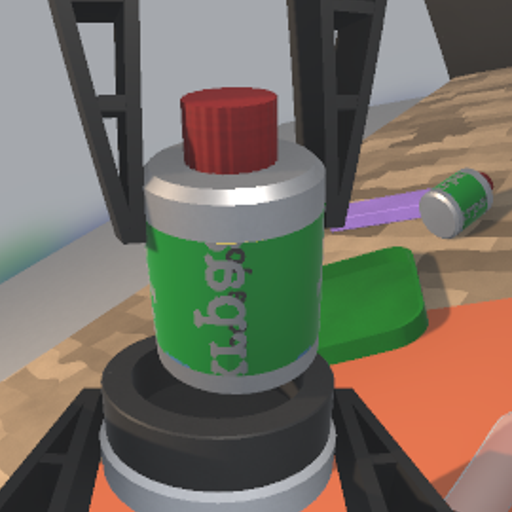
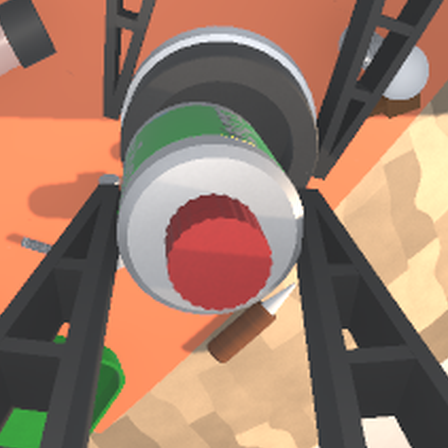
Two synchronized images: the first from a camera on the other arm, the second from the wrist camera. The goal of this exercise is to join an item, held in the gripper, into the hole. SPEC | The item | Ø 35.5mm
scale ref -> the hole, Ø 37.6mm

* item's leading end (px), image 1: (237, 348)
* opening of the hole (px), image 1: (217, 372)
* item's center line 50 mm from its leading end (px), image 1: (230, 128)
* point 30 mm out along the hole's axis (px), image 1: (217, 238)
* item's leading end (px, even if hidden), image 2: (195, 169)
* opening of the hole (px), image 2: (219, 151)
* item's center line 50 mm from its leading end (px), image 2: (216, 251)
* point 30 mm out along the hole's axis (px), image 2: (219, 212)
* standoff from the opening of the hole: 3 mm
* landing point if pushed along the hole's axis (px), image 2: (195, 163)
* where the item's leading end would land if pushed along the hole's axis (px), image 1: (237, 361)

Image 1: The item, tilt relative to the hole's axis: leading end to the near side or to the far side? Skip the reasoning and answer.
far side

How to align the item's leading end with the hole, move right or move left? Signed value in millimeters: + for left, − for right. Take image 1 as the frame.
4

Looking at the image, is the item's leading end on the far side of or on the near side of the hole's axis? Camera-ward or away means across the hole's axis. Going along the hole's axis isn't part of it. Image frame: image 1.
far side

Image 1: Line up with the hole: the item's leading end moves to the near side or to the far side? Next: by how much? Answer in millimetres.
near side, 5 mm

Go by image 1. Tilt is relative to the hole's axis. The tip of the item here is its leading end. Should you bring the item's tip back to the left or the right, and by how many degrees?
The left, 2.3°

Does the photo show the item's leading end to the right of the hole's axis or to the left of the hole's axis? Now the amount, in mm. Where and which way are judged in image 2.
left, 6 mm

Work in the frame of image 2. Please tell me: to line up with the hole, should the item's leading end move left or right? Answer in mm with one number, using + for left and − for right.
-6
